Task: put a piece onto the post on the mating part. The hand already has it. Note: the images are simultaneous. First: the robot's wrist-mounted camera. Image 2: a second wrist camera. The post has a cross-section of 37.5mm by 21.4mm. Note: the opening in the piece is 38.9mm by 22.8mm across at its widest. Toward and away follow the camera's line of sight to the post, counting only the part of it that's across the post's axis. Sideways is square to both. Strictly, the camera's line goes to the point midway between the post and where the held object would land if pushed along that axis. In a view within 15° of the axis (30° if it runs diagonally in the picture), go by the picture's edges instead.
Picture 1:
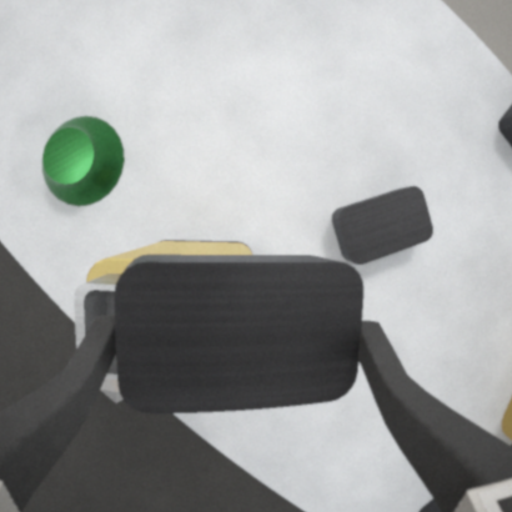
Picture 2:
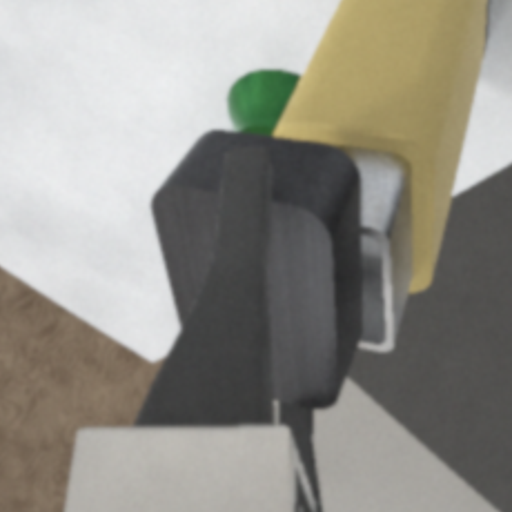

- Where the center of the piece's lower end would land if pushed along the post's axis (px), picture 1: x=231, y=315
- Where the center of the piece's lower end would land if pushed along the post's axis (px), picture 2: x=291, y=227
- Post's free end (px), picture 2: x=331, y=288
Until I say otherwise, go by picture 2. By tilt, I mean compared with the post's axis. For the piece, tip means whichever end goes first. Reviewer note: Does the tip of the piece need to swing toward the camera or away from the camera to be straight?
The tip needs to swing 10° toward the camera.
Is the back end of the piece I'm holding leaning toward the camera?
Yes.
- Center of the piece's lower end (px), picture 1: x=231, y=319
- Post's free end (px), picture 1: x=158, y=336
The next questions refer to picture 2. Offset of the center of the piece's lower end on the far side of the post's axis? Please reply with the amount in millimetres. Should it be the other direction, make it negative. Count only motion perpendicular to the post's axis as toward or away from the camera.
-13
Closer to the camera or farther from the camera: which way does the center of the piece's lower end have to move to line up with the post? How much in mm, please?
13 mm farther
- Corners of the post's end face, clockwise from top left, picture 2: x=256, y=208, x=388, y=230, x=393, y=354, x=288, y=332
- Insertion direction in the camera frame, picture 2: [0.29, -0.75, 0.60]
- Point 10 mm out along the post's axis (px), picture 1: x=148, y=351
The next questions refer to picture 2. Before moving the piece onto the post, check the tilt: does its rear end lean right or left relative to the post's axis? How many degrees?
4 degrees left
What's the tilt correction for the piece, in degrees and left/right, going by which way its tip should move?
4° left
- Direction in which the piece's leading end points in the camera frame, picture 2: [0.31, -0.62, 0.72]
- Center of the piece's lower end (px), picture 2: x=283, y=247
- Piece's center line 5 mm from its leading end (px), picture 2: x=272, y=268
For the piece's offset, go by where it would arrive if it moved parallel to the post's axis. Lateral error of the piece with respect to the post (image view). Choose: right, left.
Left
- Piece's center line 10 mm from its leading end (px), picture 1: x=240, y=333
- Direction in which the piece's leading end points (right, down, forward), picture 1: [-0.19, -0.02, 0.98]
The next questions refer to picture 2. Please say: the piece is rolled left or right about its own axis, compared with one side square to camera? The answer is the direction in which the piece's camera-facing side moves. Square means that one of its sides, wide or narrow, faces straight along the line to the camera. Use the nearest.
Left
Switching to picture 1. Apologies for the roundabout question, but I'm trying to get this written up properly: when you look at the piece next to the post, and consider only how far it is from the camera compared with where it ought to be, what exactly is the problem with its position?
It's too close to the camera
